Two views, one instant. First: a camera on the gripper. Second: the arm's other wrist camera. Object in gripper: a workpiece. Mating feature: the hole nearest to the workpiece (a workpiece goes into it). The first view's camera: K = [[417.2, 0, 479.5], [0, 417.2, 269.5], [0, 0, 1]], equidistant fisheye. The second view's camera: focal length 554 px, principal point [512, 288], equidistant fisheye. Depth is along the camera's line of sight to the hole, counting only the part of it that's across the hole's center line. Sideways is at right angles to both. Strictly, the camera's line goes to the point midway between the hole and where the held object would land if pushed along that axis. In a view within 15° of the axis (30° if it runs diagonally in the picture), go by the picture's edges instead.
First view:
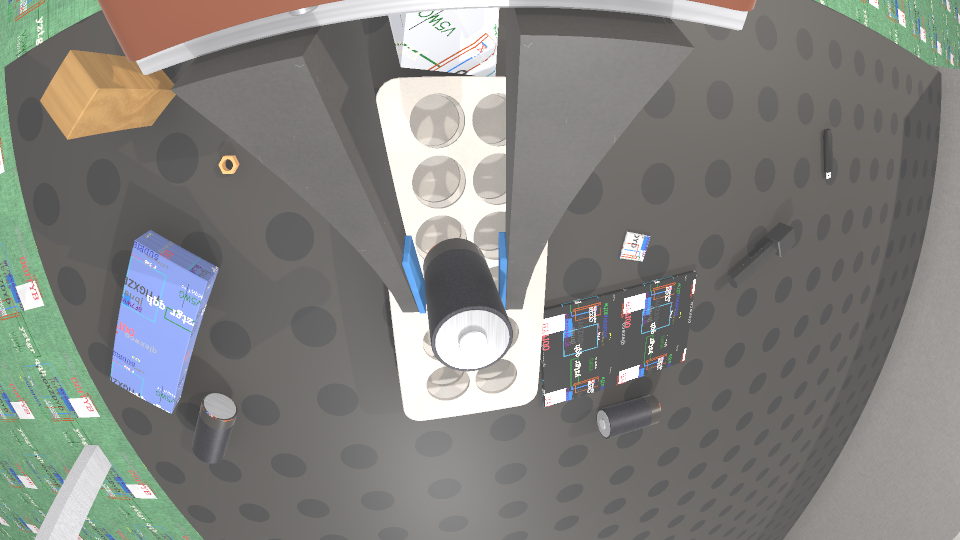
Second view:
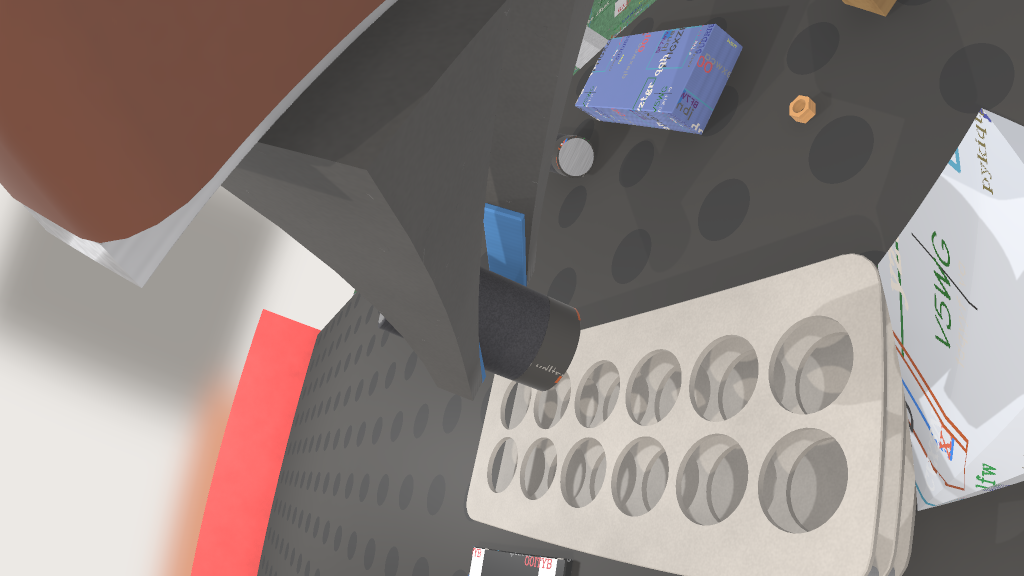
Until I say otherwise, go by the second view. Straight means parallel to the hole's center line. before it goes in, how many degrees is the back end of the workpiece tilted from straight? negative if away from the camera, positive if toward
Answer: -7.3°
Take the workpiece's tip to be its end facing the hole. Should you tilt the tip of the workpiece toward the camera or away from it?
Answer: away
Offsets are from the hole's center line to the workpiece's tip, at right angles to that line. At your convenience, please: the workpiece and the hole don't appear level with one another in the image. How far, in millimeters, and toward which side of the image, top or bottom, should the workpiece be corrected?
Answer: Toward the bottom, 1 mm
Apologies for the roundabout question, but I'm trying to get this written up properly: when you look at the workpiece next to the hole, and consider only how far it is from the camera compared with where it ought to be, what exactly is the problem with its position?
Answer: It's too close to the camera
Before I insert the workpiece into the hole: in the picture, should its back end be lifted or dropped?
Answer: Dropped
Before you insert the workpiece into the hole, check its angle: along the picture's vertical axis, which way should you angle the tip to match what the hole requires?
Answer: Up
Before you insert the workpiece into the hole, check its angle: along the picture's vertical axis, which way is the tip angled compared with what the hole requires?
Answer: Down
